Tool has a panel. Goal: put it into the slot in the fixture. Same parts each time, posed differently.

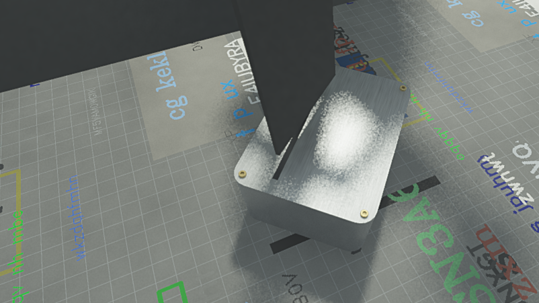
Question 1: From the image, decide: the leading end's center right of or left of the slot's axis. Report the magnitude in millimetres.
5.5 mm right

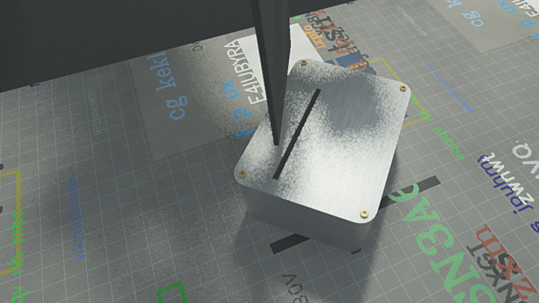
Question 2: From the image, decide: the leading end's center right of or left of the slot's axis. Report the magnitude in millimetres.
6.4 mm left

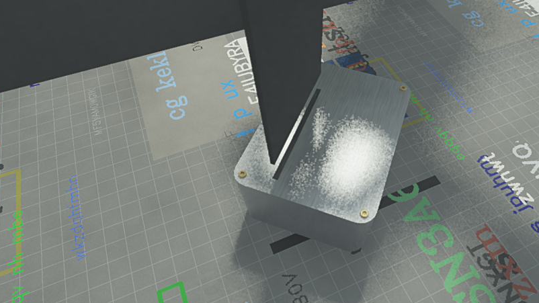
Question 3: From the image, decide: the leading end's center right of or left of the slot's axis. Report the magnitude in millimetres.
0.0 mm

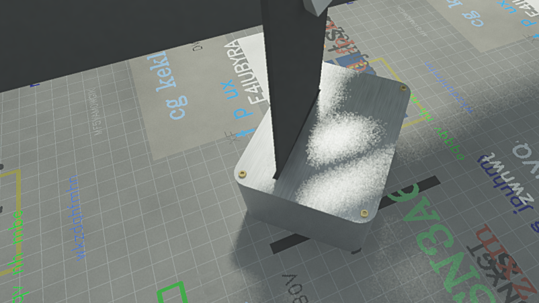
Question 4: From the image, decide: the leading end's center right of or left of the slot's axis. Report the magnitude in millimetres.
0.8 mm right

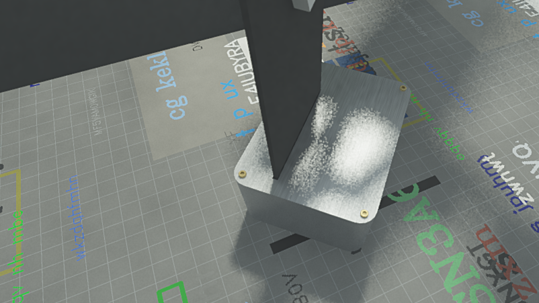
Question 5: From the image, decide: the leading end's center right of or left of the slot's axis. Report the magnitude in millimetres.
0.2 mm right

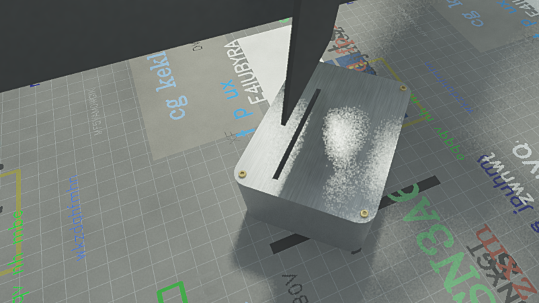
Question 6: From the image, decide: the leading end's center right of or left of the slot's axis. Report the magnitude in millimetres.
5.7 mm right

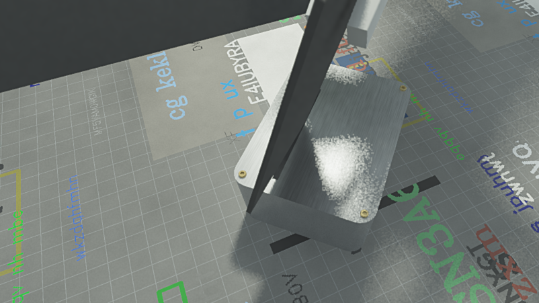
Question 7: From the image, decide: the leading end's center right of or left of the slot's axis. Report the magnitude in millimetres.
11.4 mm left

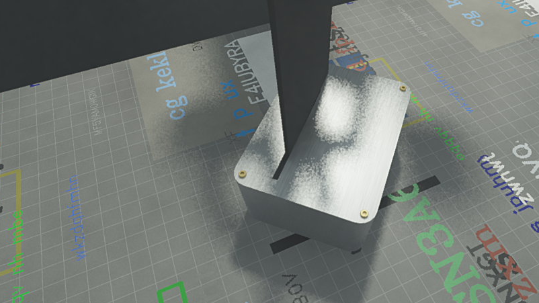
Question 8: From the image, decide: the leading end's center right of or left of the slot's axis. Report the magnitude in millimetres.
5.8 mm right
